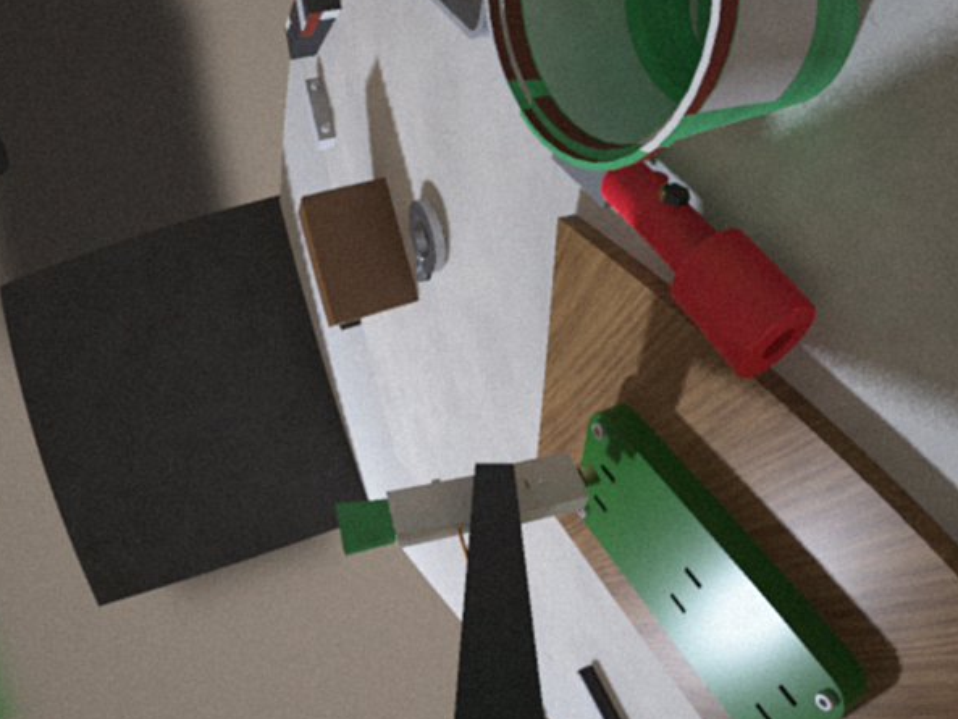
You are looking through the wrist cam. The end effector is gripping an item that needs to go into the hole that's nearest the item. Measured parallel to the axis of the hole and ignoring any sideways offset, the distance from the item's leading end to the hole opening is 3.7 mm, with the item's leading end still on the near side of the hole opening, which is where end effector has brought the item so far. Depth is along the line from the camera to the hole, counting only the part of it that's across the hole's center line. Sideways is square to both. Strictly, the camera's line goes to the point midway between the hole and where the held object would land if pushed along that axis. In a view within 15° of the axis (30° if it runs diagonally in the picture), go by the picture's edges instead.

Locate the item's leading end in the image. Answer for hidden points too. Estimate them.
(596, 474)
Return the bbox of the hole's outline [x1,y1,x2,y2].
[601, 463, 615, 483]
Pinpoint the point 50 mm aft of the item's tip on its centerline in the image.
(404, 517)
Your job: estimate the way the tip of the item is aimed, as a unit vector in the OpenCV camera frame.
[0.95, -0.16, 0.26]
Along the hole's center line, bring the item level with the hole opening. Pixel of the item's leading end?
(607, 469)
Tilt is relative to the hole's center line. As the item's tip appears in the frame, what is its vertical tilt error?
Tip tilted down
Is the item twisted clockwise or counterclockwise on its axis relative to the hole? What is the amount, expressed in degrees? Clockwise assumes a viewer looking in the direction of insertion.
Unclear from this view: probably between 30° clockwise and 6° counterclockwise. I'd look again from closer, or from another side.
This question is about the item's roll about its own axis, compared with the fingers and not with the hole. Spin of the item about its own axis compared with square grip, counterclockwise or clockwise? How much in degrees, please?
Can't tell exactly from this view: probably between 19° clockwise and 17° counterclockwise. A closer look or another angle would help.
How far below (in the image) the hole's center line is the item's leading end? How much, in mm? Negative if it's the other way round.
-1
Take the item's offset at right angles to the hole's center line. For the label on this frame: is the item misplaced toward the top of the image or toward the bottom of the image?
Top
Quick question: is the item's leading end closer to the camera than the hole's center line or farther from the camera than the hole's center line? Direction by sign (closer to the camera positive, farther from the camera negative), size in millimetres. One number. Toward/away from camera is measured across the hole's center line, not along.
1
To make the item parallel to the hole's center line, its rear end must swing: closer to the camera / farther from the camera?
Closer
